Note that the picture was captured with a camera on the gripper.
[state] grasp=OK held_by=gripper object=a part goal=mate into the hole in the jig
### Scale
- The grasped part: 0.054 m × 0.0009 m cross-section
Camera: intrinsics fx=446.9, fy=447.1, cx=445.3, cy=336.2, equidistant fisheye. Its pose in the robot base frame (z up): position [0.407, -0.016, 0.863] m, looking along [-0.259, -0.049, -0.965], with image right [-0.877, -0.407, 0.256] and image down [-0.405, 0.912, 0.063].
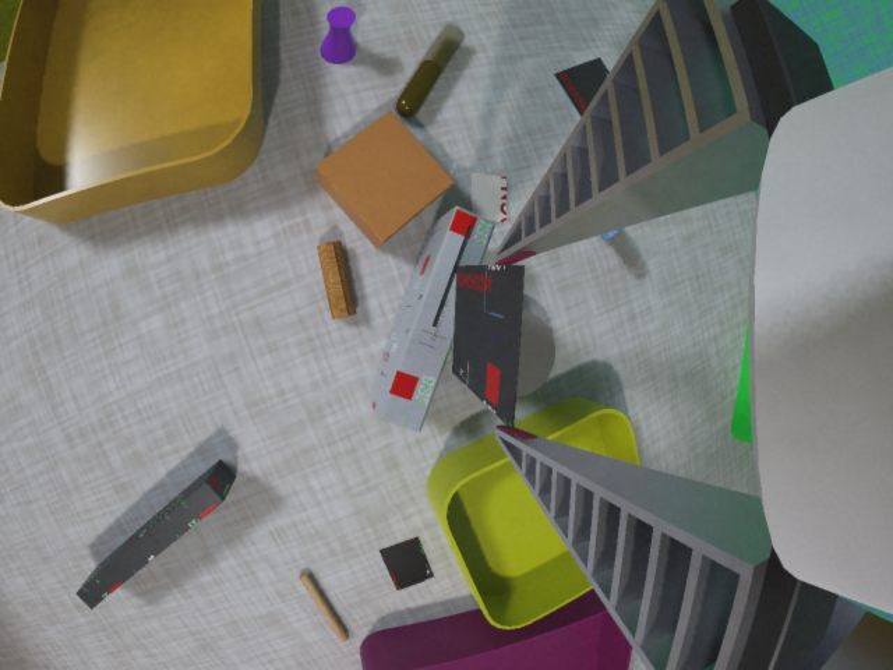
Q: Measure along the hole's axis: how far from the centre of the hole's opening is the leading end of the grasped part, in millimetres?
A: Can't tell exactly at this size: roughly 0 to 21 mm. A closer look would help.
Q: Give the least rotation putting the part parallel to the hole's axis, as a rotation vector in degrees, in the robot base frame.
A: [6, 0, 0]
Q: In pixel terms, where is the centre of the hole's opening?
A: [452, 275]
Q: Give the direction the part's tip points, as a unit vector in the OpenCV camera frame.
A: [-0.22, -0.15, 0.96]
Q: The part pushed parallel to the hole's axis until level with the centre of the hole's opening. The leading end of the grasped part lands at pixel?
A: [453, 319]
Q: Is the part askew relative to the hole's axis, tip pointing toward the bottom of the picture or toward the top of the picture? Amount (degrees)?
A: 4.8° up
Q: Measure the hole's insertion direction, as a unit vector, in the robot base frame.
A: [0.00, 0.00, -1.00]
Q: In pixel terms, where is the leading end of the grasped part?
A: [455, 319]
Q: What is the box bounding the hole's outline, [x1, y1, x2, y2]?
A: [431, 225, 473, 327]
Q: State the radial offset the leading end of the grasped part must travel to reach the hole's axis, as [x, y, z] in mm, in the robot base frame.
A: [9.8, -20.1, 0.0]
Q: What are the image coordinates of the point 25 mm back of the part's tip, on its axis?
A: [468, 325]
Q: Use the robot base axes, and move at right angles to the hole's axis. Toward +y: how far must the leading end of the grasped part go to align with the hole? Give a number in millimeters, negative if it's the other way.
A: -20.1
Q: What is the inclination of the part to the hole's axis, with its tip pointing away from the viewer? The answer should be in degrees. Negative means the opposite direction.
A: +2.7
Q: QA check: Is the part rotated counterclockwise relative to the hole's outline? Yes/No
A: Yes
